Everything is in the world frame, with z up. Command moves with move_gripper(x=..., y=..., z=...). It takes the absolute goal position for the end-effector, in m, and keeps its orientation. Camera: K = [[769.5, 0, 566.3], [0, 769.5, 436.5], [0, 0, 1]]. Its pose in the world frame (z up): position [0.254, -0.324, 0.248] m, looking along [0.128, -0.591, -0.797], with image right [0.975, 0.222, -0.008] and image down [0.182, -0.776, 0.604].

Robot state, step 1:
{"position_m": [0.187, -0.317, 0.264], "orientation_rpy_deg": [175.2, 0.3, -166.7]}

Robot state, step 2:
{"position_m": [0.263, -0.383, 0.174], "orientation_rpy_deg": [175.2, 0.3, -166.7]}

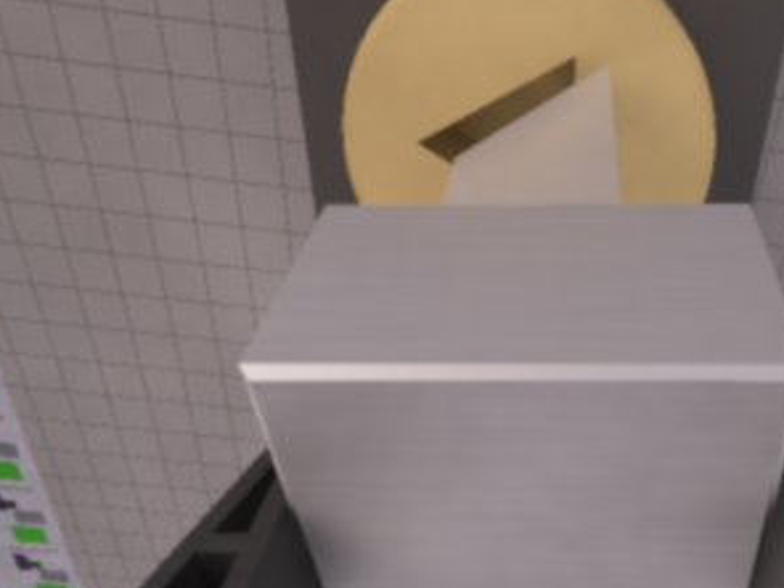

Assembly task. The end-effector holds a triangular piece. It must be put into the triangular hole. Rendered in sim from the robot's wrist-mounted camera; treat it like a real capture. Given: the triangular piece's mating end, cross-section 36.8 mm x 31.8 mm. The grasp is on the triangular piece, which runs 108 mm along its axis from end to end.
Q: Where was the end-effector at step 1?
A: [0.187, -0.317, 0.264]
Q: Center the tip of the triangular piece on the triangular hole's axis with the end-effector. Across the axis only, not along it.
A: move_gripper(x=0.255, y=-0.385, z=0.174)
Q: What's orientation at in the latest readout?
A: [175.2, 0.3, -166.7]
